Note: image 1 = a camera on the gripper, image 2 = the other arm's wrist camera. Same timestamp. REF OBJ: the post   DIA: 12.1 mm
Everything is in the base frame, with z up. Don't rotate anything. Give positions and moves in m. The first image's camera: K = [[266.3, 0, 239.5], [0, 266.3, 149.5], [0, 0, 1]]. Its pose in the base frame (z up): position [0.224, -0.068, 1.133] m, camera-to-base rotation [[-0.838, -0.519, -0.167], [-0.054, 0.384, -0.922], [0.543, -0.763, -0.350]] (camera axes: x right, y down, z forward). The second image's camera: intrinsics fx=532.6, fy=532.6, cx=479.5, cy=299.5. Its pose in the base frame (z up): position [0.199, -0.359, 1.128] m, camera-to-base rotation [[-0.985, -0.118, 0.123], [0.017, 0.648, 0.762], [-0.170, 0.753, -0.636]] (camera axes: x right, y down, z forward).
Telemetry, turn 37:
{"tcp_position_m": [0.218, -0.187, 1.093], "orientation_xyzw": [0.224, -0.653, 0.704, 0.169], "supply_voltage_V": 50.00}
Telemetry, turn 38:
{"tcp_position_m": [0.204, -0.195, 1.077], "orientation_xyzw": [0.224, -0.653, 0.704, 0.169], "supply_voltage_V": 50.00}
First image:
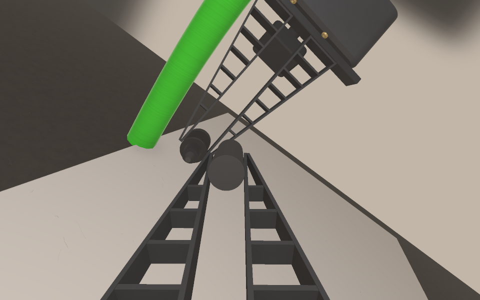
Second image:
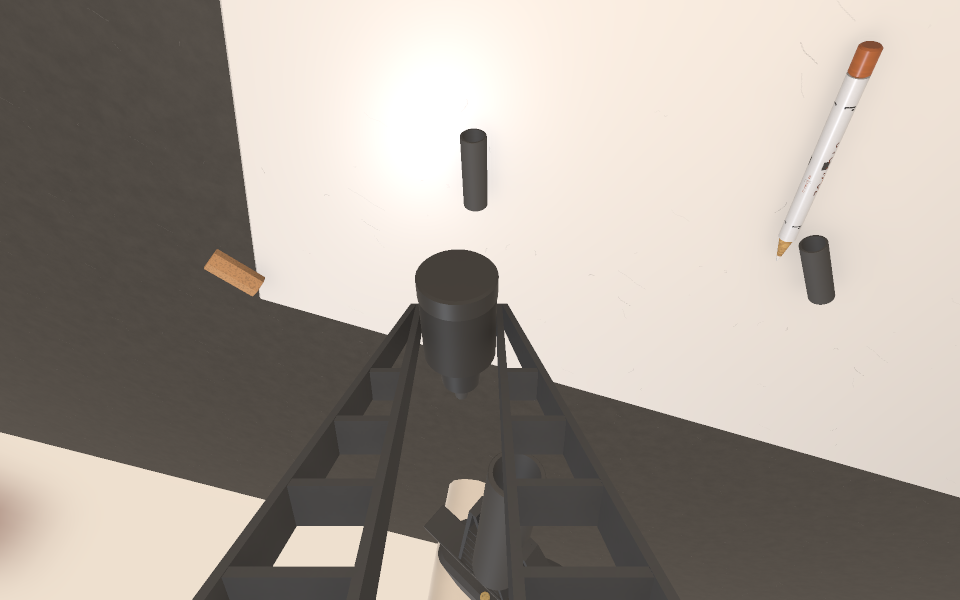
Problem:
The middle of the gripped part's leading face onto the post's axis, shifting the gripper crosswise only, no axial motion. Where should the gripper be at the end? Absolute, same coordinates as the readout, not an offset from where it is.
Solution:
[0.223, -0.193, 1.057]
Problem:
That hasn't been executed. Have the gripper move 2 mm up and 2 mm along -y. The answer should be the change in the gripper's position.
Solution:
[0.000, -0.002, 0.002]
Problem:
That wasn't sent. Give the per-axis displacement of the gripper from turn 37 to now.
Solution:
[-0.014, -0.008, -0.016]
